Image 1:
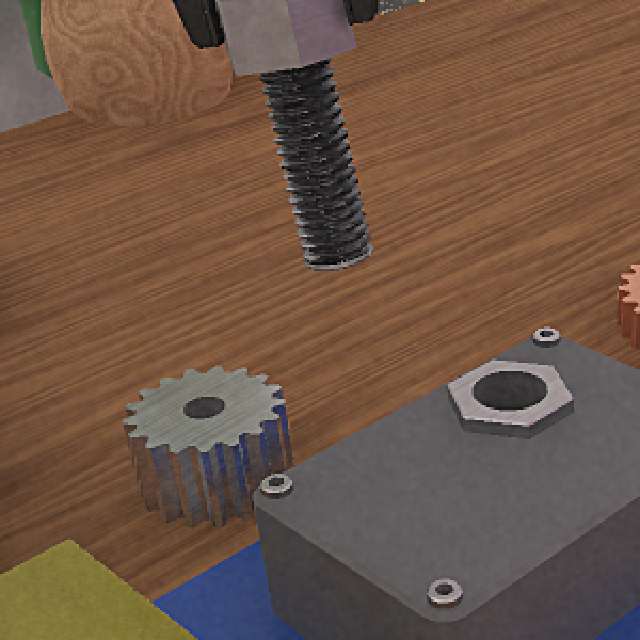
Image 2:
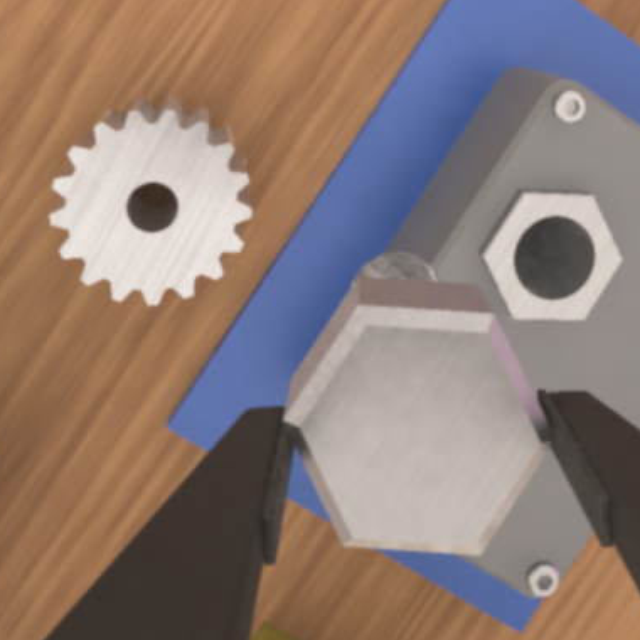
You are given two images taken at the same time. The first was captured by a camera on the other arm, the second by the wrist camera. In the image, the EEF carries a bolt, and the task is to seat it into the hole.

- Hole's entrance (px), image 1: (509, 390)
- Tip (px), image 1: (339, 258)
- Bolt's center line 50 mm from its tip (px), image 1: (285, 24)
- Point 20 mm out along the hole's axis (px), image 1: (508, 312)
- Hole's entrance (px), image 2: (554, 258)
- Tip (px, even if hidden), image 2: (396, 298)
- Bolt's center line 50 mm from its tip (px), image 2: (414, 404)
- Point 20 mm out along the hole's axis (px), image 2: (594, 289)
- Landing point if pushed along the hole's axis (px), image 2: (367, 249)
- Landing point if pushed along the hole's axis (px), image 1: (352, 371)

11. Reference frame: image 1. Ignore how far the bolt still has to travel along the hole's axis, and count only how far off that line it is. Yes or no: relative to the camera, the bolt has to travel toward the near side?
Yes

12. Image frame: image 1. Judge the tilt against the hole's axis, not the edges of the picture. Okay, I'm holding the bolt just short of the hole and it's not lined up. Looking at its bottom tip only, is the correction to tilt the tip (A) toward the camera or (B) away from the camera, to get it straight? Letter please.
B

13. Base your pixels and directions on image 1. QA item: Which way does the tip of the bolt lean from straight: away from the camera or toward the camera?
The tip leans 7° toward the camera.

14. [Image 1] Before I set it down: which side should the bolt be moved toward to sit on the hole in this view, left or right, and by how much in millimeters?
Right, 36.3 millimeters

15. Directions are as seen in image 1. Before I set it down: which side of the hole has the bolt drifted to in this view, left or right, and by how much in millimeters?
Left, 36.3 millimeters

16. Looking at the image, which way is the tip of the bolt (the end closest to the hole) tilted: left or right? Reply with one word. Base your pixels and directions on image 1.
right

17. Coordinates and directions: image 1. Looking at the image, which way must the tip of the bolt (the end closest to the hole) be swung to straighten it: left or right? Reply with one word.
left
